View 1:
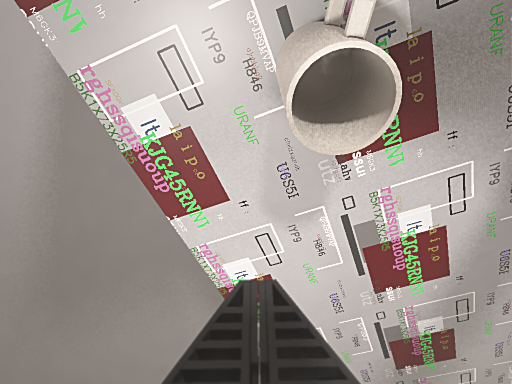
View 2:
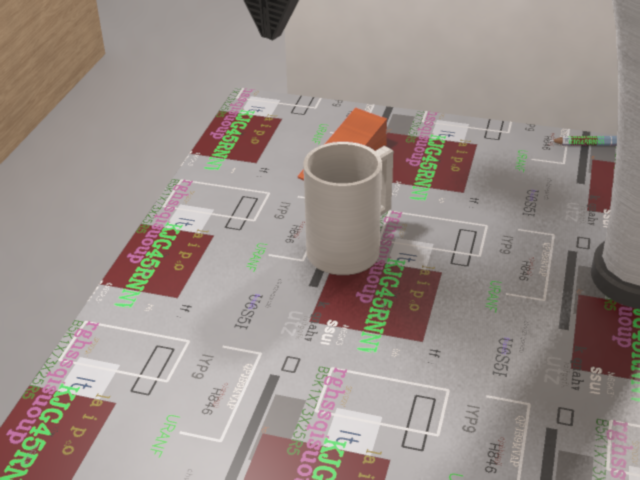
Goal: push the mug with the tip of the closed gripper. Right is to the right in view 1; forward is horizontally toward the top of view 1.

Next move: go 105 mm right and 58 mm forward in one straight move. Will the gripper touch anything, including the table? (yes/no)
no
